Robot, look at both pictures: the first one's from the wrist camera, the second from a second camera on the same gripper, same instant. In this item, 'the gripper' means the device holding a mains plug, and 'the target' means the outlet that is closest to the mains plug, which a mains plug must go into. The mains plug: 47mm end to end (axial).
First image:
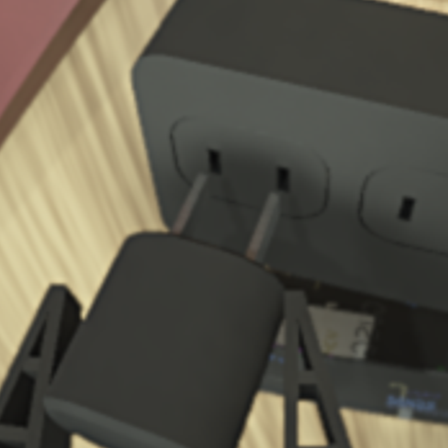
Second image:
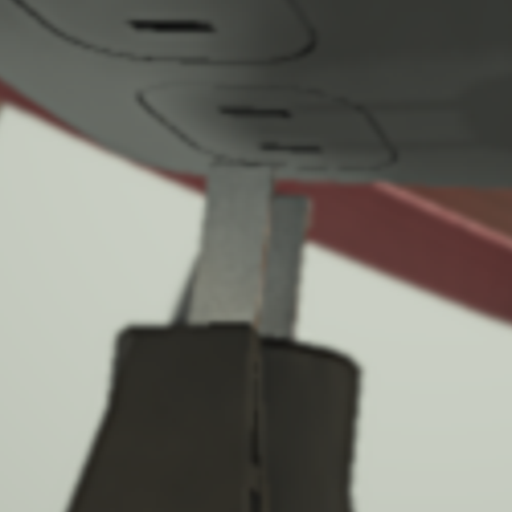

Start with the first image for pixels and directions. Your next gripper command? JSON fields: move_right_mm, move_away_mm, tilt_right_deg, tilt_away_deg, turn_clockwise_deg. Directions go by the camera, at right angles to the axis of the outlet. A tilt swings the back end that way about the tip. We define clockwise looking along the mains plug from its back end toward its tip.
{"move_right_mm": -0.1, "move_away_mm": 0.3, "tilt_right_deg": 0, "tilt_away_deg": 0, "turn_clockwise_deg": 0}
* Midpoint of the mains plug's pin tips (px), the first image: (240, 193)
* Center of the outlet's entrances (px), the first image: (248, 170)
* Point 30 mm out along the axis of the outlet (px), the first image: (186, 318)
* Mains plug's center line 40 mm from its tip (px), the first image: (149, 406)
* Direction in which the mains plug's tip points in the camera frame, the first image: [0.29, -0.68, 0.68]
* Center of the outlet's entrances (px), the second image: (272, 131)
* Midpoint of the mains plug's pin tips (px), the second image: (263, 179)
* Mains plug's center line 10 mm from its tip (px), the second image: (251, 277)
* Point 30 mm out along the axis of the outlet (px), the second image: (238, 427)
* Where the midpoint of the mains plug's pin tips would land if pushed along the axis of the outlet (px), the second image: (269, 130)
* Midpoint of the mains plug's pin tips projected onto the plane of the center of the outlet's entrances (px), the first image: (249, 170)
